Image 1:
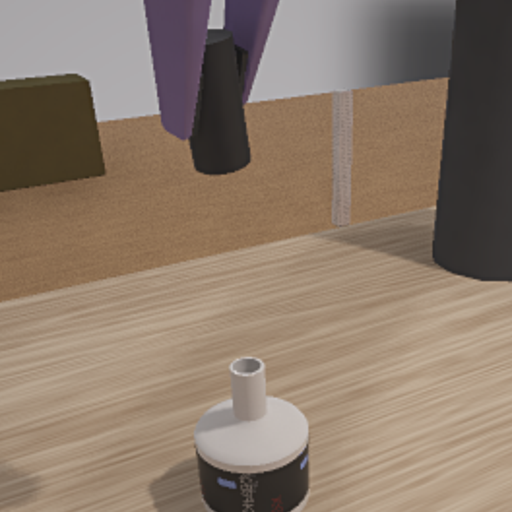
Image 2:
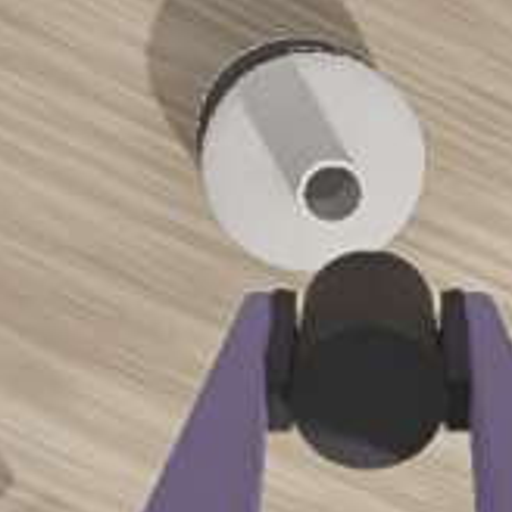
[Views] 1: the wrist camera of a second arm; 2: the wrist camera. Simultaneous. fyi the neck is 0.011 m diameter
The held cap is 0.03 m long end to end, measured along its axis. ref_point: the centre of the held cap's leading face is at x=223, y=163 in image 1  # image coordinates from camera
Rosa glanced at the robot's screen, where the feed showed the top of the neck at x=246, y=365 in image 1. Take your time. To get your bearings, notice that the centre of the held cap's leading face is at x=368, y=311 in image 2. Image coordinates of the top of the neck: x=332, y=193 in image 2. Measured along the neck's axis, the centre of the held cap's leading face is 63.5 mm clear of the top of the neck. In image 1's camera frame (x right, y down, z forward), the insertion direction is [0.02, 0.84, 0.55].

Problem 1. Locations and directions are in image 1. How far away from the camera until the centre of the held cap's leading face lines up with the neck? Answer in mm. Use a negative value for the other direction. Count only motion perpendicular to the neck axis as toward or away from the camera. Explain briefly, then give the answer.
Image 1: leading end at x=223, y=163, neck at x=246, y=365
Image 2: leading end at x=368, y=311, neck at x=332, y=193
Let g be the gap along the axis, d the offset away from image 1's camera, and s the offset to the right in image 1
s ≈ -2.4 mm
In image 1 it looks 52.4 mm out along the axis: 0.85 g + 0.52 d = 52.4
In image 2 it looks -3.5 mm across the axis (right is positive): 0.99 d + 0.16 s = -3.5
Solving: g = 63.6 mm, d = -3.1 mm
=> 3.1
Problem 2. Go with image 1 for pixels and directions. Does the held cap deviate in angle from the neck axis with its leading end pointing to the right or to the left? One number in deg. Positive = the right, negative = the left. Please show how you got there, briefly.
Leading end at x=223, y=163
20 mm back along its center line: x=208, y=82
If it were straight, that would be at x=216, y=79
The difference has a component of 7.9 px to the left
At about 4.19 px/mm, that's 7.9 / 4.19 = 1.9 mm
Its back end leans asin(1.9 / 20) = 5° that way, so its leading end points to the right
=> 5
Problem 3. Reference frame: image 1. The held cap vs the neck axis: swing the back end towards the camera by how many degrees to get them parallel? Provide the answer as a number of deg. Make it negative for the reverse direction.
-7
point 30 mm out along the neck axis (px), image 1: x=240, y=277
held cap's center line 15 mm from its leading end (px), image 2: x=368, y=351
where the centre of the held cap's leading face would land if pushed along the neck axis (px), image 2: x=306, y=195
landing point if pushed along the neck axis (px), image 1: x=239, y=371
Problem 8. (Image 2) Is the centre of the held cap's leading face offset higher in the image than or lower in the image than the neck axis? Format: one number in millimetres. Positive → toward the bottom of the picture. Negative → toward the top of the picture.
0.2
